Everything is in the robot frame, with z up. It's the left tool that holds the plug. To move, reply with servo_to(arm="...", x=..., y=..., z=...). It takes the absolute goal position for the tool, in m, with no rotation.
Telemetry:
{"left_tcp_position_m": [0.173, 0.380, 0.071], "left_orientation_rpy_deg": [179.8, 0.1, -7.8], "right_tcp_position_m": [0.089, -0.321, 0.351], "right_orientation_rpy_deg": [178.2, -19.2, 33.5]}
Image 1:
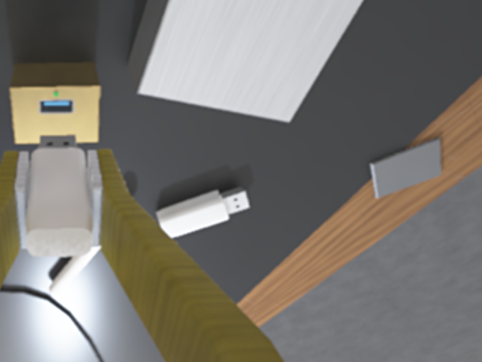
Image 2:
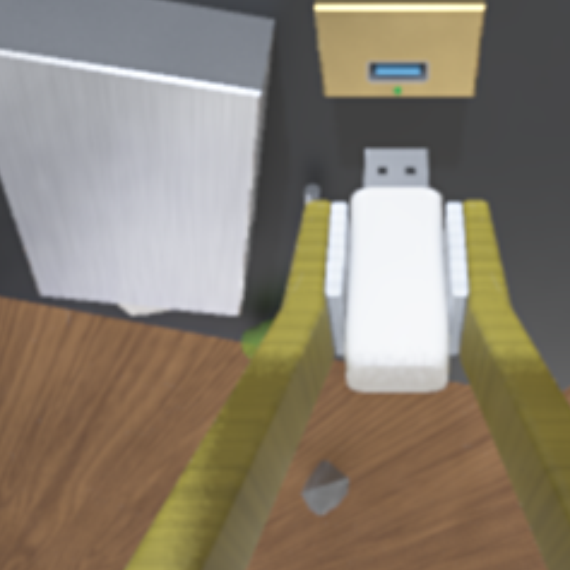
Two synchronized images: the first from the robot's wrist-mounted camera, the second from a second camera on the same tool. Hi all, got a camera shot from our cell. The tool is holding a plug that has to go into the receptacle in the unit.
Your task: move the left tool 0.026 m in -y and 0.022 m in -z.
servo_to(arm="left", x=0.173, y=0.354, z=0.049)
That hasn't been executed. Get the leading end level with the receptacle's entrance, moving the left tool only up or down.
servo_to(arm="left", x=0.173, y=0.380, z=0.046)
